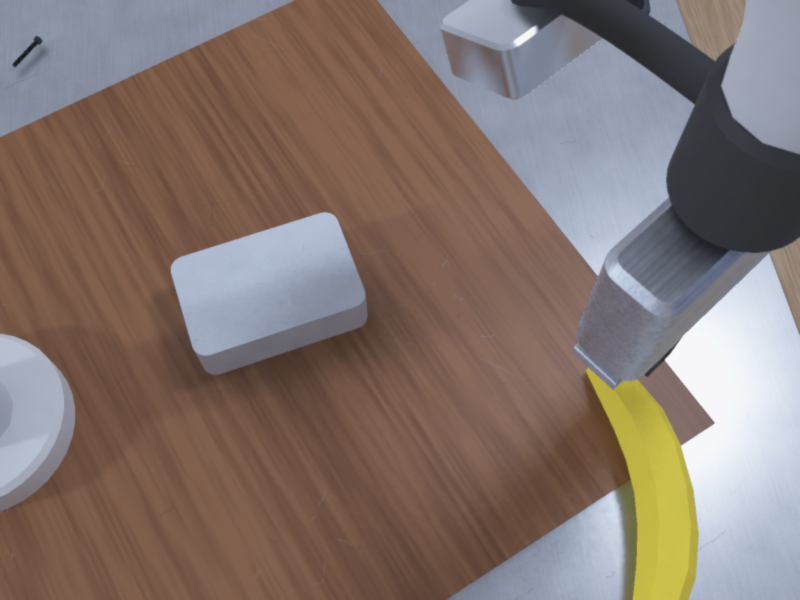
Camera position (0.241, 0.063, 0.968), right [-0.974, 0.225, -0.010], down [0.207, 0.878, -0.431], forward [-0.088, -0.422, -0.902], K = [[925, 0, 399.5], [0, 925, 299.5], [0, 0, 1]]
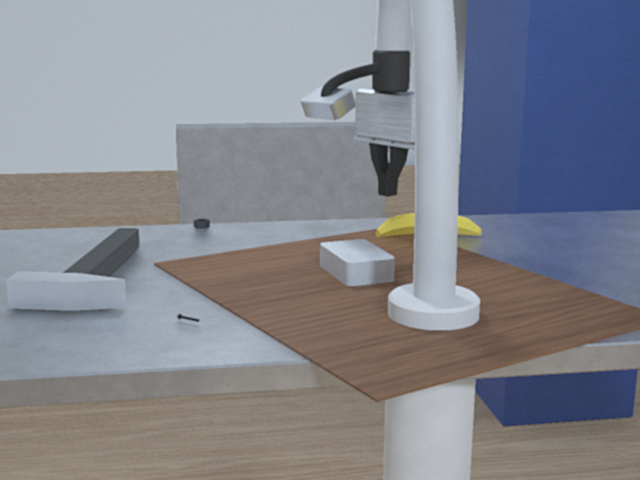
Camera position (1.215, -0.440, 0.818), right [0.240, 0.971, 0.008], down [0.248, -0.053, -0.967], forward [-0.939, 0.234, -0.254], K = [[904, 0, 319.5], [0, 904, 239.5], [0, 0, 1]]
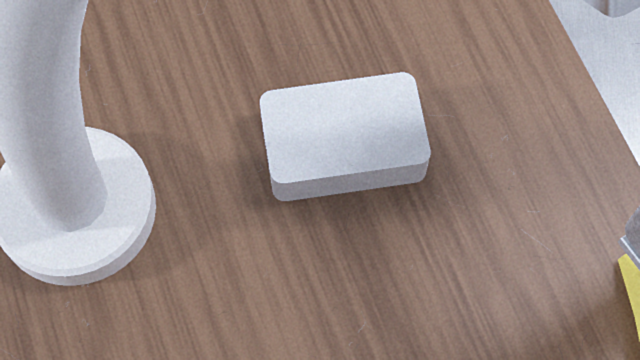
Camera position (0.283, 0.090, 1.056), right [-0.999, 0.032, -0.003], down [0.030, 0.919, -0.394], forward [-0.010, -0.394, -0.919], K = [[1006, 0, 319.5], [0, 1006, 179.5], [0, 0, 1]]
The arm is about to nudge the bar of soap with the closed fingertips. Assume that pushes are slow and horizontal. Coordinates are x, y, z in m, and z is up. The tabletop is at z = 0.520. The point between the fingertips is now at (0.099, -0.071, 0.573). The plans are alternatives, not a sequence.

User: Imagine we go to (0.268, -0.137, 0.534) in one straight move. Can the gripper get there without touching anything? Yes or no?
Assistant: No

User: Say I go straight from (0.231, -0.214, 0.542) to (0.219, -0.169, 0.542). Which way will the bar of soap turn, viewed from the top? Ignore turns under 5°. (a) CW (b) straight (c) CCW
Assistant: a

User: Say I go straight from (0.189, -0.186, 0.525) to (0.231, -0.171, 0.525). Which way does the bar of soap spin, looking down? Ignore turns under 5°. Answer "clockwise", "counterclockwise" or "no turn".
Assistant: no turn

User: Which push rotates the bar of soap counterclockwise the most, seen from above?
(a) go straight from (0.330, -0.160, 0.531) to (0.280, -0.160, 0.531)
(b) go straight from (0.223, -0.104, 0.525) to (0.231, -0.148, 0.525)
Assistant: (b)

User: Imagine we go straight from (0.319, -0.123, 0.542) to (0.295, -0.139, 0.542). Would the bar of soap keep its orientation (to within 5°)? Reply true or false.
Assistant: true
